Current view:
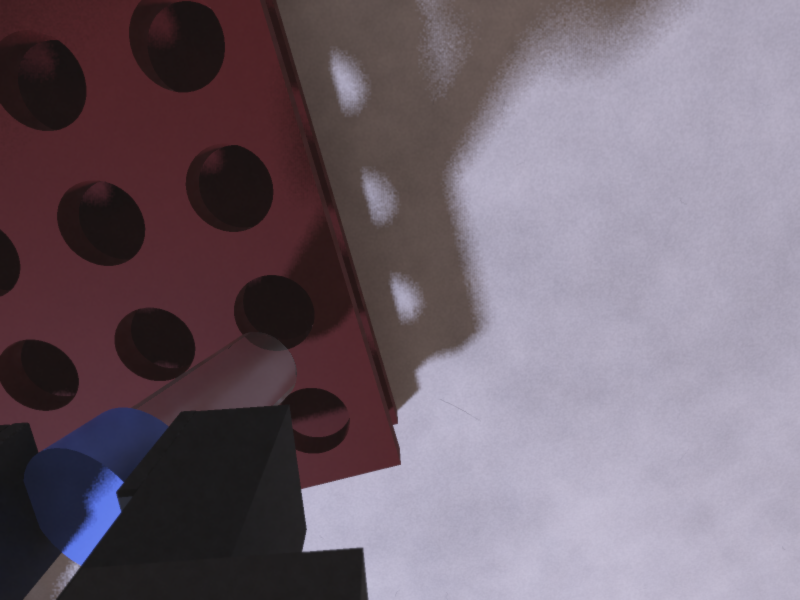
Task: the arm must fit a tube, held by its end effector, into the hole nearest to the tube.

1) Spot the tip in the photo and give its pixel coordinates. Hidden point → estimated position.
(264, 365)

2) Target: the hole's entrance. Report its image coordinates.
(274, 313)

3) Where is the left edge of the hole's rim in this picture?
(234, 314)

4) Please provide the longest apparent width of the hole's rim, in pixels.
82 px

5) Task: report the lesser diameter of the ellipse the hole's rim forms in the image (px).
74 px

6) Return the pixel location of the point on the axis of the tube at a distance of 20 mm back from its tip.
(205, 414)

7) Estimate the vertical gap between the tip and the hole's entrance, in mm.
9.3 mm

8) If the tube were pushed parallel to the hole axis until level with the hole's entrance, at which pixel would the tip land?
(273, 349)

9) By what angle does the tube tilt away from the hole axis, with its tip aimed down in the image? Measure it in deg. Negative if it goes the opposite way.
-2

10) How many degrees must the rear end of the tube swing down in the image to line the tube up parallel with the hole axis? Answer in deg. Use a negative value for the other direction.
-2

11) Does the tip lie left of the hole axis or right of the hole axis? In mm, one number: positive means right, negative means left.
-0.7

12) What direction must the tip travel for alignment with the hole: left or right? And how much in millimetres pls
right, 0.7 mm

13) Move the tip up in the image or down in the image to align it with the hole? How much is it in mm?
up, 8.8 mm

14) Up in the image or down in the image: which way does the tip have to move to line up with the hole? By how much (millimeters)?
up, 8.8 mm

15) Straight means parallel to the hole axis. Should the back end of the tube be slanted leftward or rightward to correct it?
It should be slanted rightward.
